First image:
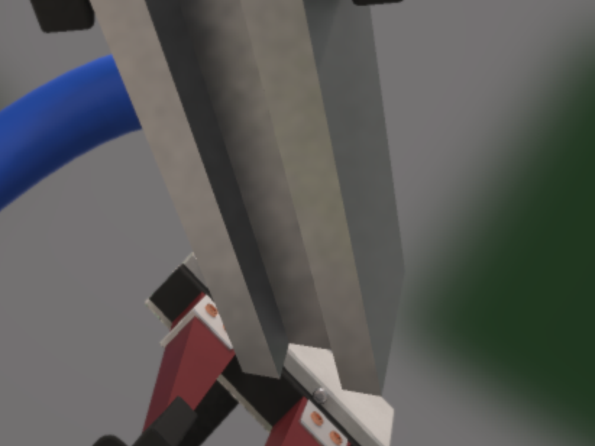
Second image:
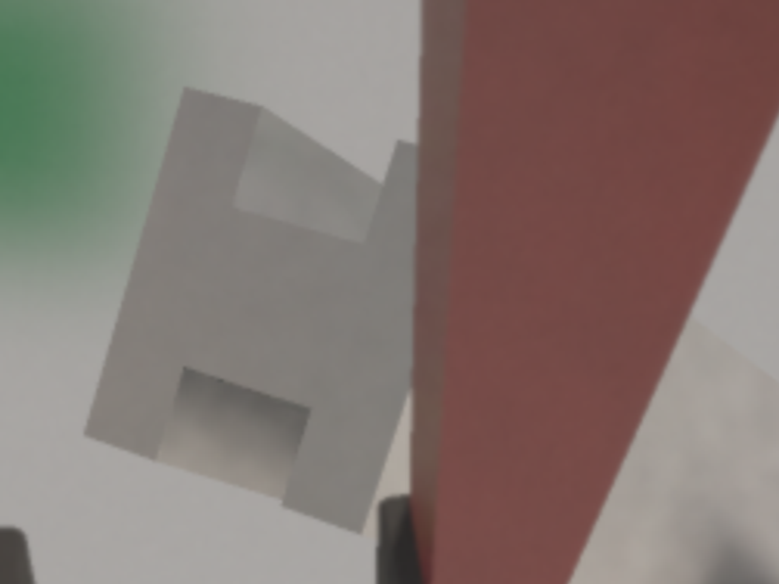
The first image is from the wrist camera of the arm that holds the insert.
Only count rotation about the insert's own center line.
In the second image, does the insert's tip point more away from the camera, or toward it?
Toward
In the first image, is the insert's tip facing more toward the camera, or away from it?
Away
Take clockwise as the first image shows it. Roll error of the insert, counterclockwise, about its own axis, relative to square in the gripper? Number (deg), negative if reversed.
-20.7
